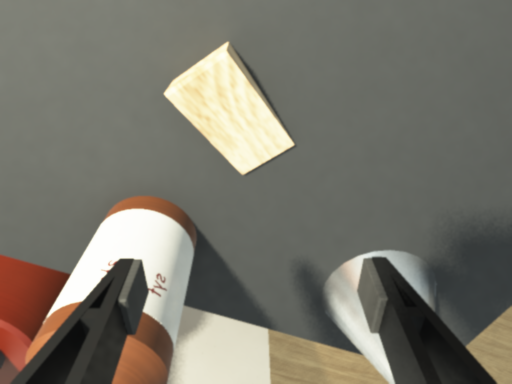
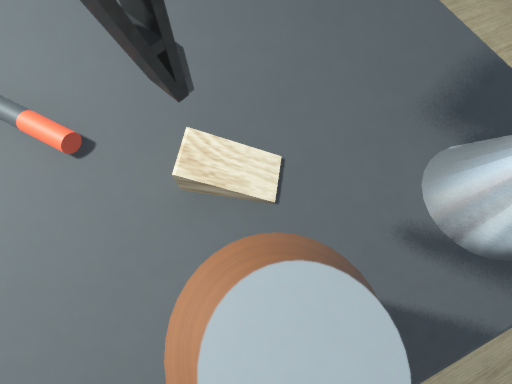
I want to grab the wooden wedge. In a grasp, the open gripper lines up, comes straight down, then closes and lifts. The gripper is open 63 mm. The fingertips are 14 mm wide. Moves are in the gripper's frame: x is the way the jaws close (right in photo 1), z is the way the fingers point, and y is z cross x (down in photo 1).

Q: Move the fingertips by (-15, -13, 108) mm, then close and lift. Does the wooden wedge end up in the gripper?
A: Yes.

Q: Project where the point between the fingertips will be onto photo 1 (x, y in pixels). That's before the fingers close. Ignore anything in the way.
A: (223, 110)

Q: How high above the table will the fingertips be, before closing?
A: 5 mm

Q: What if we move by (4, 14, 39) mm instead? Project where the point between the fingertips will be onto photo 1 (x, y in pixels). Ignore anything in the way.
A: (263, 230)

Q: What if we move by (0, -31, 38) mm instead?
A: (252, 128)
